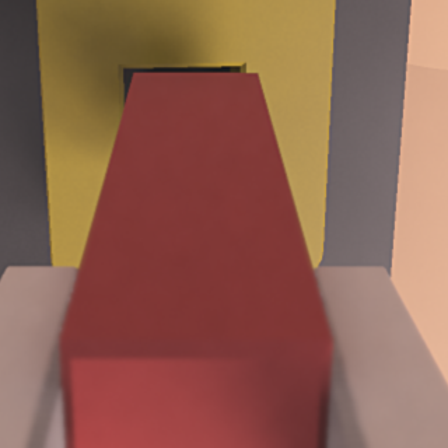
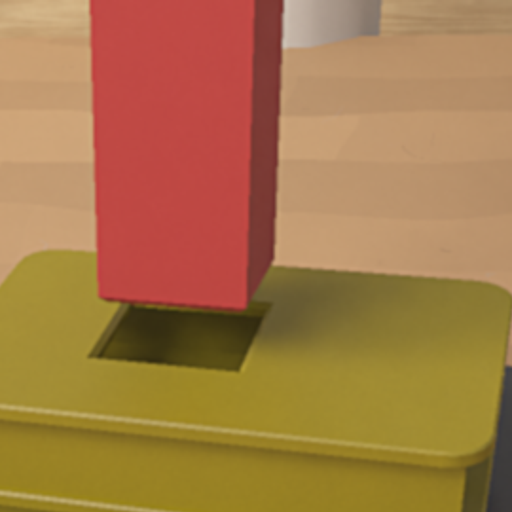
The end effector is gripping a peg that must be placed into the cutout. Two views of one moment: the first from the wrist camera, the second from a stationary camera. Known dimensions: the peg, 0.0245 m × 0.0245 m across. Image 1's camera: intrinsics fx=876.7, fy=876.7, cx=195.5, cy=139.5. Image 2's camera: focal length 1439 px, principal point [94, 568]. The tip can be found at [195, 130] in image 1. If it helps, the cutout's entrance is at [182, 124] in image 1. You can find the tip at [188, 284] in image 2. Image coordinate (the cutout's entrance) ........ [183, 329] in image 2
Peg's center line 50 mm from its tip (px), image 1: [195, 231]
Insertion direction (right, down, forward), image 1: [-0.09, -0.30, 0.95]
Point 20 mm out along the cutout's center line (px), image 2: [181, 219]
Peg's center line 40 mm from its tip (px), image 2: [190, 34]
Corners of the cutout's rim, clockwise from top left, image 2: [133, 293], [267, 304], [238, 369], [93, 355]
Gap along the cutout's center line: 0.0094 m
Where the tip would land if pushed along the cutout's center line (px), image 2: [189, 335]
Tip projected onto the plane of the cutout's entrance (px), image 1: [192, 117]
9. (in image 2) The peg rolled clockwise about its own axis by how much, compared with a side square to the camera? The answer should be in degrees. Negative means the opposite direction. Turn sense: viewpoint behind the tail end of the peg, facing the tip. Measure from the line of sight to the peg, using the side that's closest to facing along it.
+14
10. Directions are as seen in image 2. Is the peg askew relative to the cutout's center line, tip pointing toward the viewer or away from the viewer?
Toward
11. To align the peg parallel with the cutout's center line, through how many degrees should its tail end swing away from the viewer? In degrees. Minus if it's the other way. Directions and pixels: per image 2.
-5
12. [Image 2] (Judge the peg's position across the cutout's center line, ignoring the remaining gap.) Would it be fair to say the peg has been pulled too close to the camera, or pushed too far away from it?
pulled
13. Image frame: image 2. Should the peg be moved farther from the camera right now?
Yes
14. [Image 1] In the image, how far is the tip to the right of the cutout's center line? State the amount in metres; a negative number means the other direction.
+0.0023
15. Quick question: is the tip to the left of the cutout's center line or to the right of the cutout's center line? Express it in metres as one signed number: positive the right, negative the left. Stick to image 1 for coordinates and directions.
+0.0023
